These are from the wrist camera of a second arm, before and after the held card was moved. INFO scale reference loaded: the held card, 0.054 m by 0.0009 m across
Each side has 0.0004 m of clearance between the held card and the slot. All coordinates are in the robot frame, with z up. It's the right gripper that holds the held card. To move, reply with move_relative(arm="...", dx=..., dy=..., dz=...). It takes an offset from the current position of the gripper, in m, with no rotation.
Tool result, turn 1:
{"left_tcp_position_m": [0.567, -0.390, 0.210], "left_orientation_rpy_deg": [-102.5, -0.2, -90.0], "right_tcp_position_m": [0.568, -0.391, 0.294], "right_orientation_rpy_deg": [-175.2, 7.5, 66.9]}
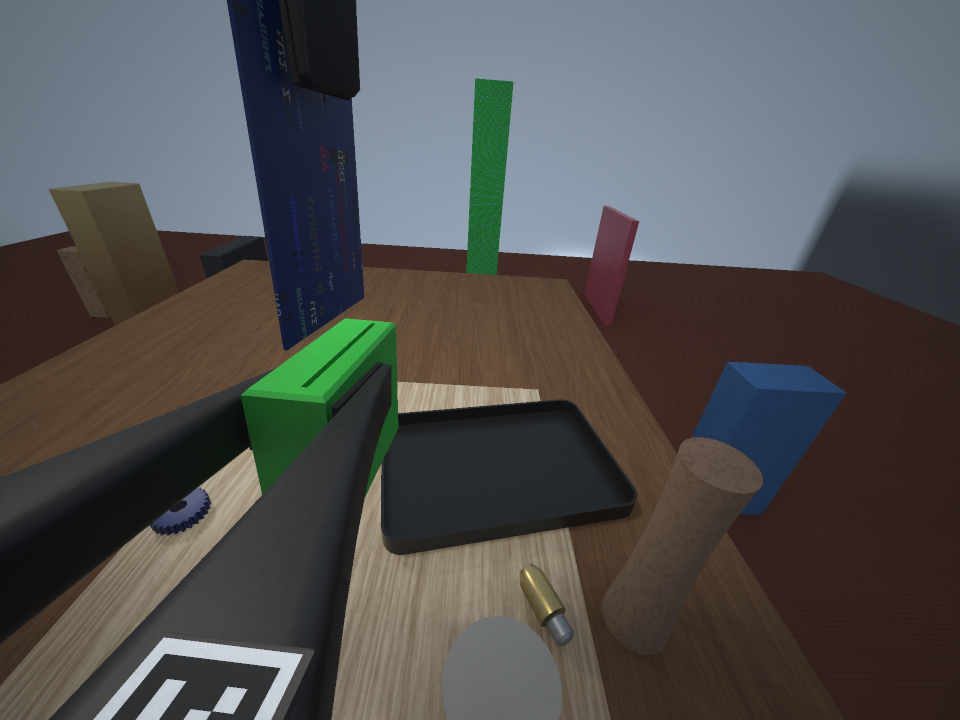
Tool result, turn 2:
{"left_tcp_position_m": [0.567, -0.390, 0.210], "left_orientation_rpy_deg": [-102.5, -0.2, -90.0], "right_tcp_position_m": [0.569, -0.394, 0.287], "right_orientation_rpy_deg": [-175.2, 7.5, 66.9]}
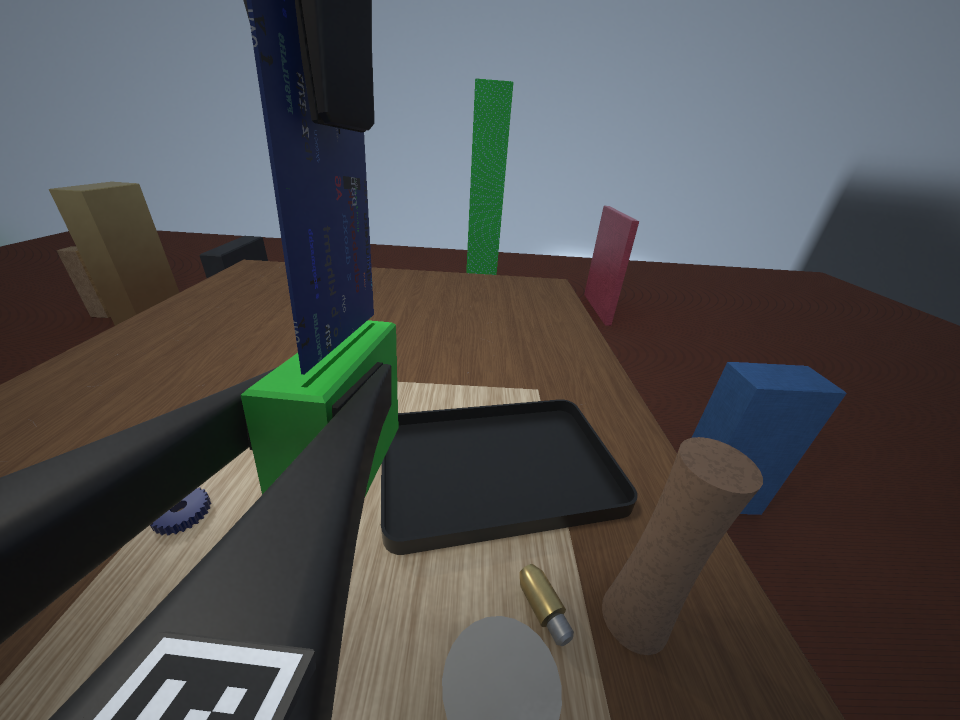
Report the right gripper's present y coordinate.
-0.394
